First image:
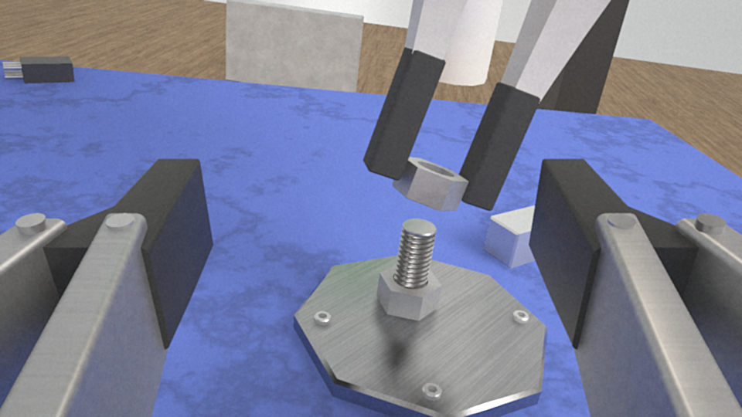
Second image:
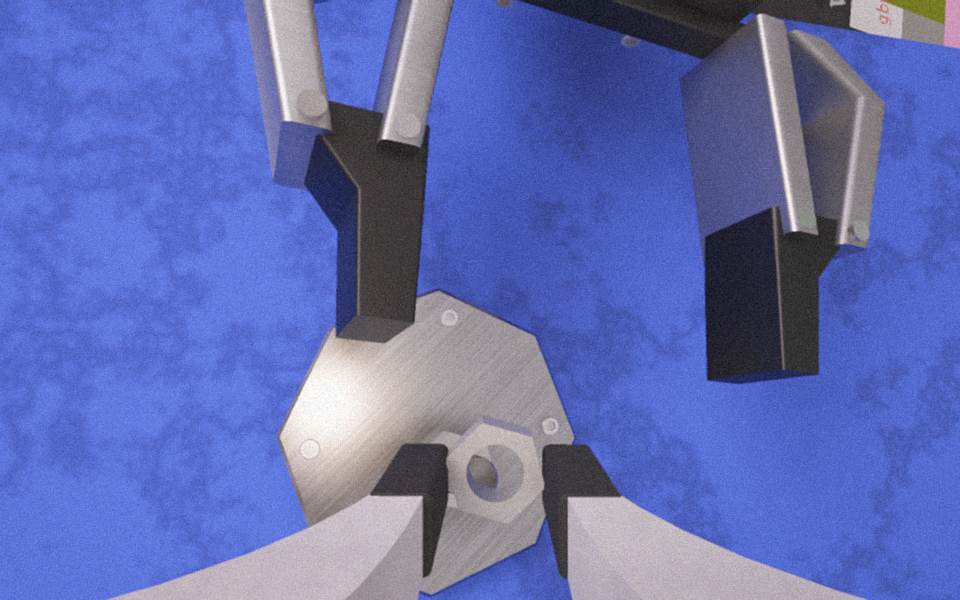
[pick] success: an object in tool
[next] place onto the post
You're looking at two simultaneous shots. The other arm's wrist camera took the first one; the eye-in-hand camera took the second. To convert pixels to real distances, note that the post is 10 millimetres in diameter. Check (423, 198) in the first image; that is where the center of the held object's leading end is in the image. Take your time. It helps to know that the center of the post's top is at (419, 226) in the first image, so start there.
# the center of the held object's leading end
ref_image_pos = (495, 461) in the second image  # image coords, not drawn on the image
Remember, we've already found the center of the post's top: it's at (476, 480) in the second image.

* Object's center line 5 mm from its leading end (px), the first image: (430, 181)
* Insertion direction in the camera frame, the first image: [-0.12, 0.89, 0.44]
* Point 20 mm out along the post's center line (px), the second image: (501, 492)
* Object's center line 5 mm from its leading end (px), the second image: (495, 468)
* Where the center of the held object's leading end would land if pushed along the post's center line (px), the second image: (482, 457)
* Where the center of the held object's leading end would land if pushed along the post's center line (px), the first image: (417, 233)

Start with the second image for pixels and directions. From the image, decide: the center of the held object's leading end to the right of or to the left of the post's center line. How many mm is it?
Right, 1.3 mm

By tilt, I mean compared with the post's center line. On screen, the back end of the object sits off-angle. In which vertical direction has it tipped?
Down

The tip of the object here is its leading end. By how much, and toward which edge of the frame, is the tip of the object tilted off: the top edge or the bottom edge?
9° toward the top edge

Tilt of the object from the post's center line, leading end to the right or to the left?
Right

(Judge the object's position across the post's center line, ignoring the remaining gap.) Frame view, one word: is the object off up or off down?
up
